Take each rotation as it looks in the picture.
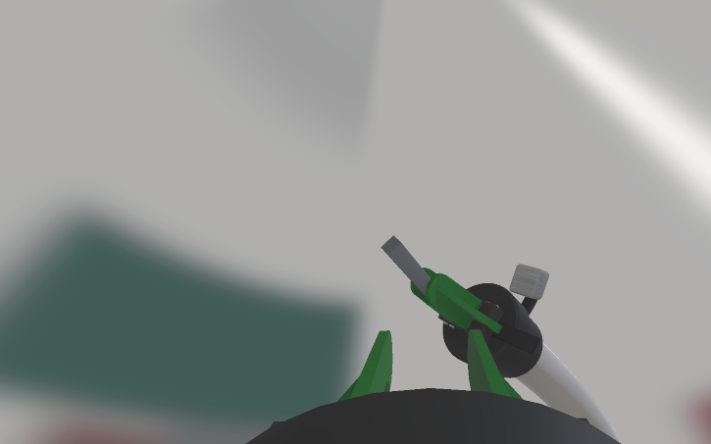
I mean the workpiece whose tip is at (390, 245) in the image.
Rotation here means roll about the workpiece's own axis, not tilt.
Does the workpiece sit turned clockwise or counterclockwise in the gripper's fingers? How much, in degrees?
Clockwise, 15°
